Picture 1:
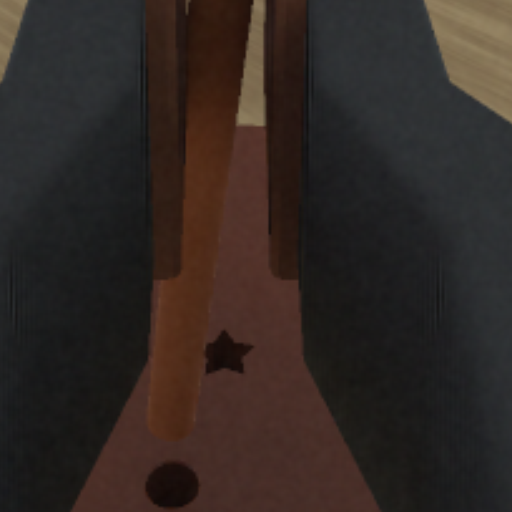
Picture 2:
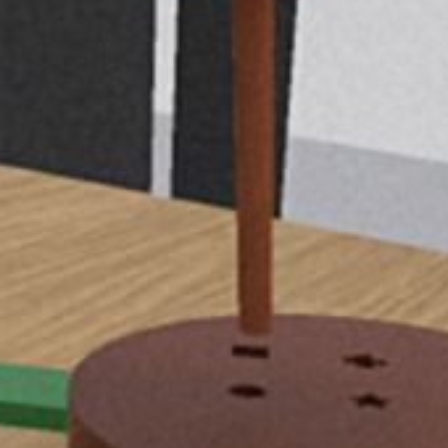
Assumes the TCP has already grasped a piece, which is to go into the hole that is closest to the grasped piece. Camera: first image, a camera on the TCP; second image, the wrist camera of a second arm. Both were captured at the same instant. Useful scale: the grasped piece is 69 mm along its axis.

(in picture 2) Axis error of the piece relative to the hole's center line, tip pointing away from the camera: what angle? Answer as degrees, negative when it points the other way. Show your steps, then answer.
If it were straight, the piece would be seen about 73° from end-on
It's seen about 67° from end-on
Its back end leans 73 - 67 = 6° toward the camera, so its tip points away from the camera
So: 6
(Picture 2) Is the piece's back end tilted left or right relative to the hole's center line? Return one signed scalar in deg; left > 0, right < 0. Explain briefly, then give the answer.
Tip at (255, 329)
30 mm back along its center line: (253, 80)
If it were straight, that would be at (273, 75)
The difference has a component of 19.3 px left
At about 8.62 px/mm, that's 19.3 / 8.62 = 2.2 mm
Its back end leans asin(2.2 / 30) = 4° that way, so its tip points right
So: 4
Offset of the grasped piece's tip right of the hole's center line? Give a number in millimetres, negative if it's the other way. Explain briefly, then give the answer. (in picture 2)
Tip at (255, 329), hole at (247, 390)
Gap along the axis ≈ 8.3 mm
Pushed straight in, it lands at (250, 390)
Its miss has a component of 3.7 px right
Scale that way ≈ 7.53 px/mm
Offset = 3.7 / 7.53 = 0.5 mm
So: 0.5
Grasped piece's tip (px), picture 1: (170, 419)
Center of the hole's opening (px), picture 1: (172, 484)
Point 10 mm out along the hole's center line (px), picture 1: (169, 411)
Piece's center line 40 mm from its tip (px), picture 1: (208, 102)
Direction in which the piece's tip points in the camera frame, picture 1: [-0.09, 0.77, 0.63]
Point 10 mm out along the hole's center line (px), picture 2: (252, 315)
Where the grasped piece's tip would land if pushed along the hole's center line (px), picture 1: (172, 479)
